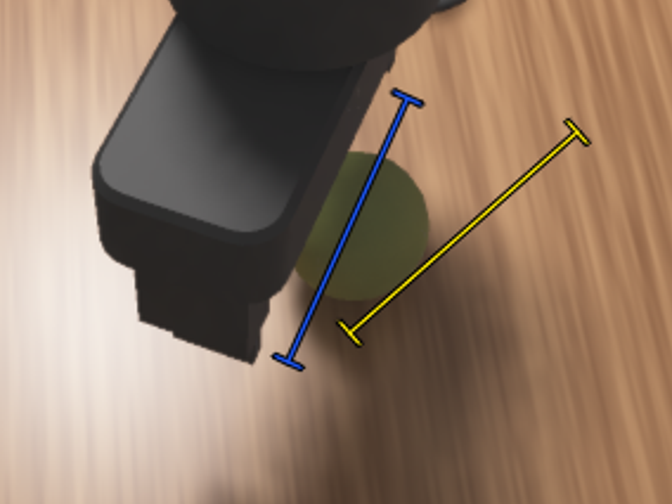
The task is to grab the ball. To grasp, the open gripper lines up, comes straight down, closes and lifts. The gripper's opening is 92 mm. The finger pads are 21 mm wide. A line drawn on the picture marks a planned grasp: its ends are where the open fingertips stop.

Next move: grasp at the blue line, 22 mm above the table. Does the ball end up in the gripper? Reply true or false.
true
